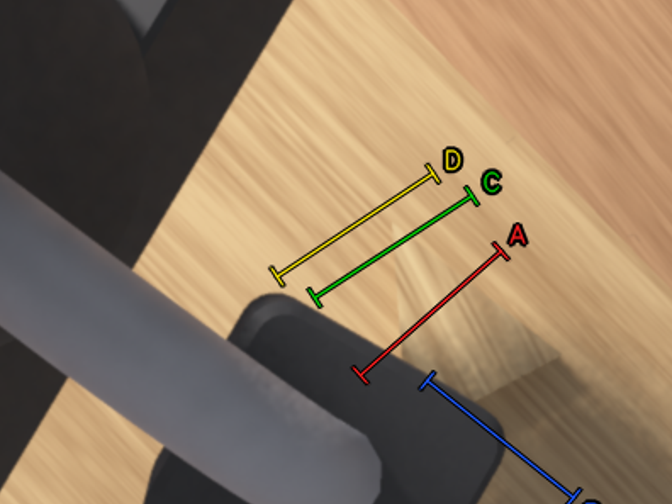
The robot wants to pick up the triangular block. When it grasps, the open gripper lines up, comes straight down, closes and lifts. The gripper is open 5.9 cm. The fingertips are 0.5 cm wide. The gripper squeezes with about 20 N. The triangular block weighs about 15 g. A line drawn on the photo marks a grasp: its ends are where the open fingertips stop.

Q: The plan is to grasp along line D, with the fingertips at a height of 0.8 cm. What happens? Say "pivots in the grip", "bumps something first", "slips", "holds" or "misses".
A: misses
